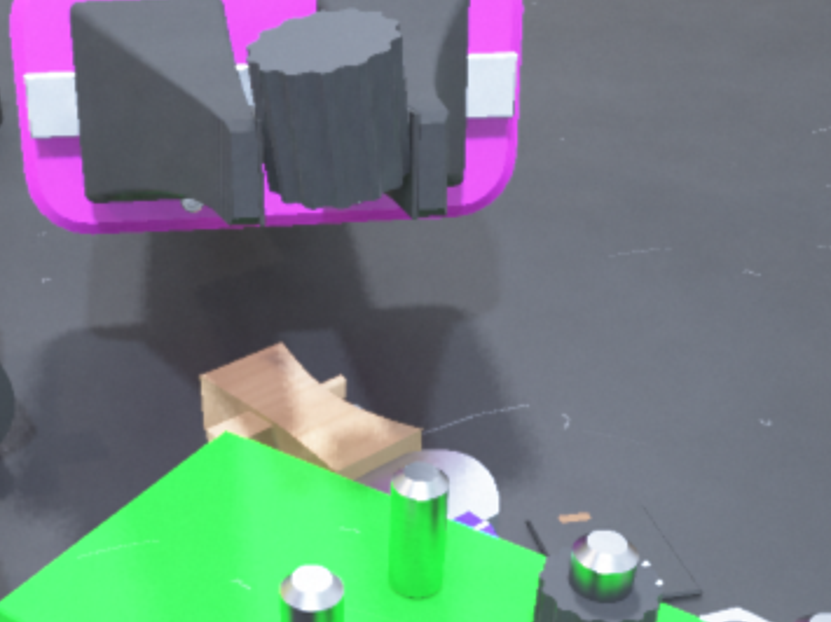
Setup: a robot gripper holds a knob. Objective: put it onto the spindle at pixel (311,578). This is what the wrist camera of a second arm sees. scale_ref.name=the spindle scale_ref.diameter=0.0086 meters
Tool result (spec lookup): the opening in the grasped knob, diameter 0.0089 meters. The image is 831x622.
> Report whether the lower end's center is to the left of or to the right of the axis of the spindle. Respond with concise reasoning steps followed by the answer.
Lower end at [339, 172], spindle at [311, 578]
Gap along the axis ≈ 51.6 mm
Pushed straight on, it lands at [337, 527]
Its miss has a component of 25.9 px to the right
Scale that way ≈ 7.46 px/mm
Offset = 25.9 / 7.46 = 3.5 mm
Answer: Right
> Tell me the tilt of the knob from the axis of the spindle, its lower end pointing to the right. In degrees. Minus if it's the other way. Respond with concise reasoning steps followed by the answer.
Lower end at [339, 172]
10 mm back along its center line: [328, 88]
If it were straight, that would be at [339, 84]
The difference has a component of 11.2 px to the left
At about 9.34 px/mm, that's 11.2 / 9.34 = 1.2 mm
Its tail end leans asin(1.2 / 10) = 7° that way, so its lower end points to the right
Answer: 7
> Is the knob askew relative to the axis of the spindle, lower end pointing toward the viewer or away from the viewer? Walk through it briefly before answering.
Lower end at [339, 172]
10 mm back along its center line: [328, 88]
If it were straight, that would be at [339, 84]
The difference has a component of 3.2 px toward the viewer
At about 2.96 px/mm, that's 3.2 / 2.96 = 1.1 mm
Its tail end leans asin(1.1 / 10) = 6° that way, so its lower end points away from the viewer
Answer: Away
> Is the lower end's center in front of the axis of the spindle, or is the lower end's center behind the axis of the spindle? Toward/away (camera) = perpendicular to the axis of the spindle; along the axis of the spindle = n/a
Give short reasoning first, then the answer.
Lower end at [339, 172], spindle at [311, 578]
Gap along the axis ≈ 51.6 mm
Pushed straight on, it lands at [337, 527]
Its miss has a component of 51.0 px away from the viewer
Scale that way ≈ 4.85 px/mm
Offset = 51.0 / 4.85 = 10.5 mm
Answer: Behind
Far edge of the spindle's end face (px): [311, 565]
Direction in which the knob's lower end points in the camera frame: [0.17, 0.75, 0.64]
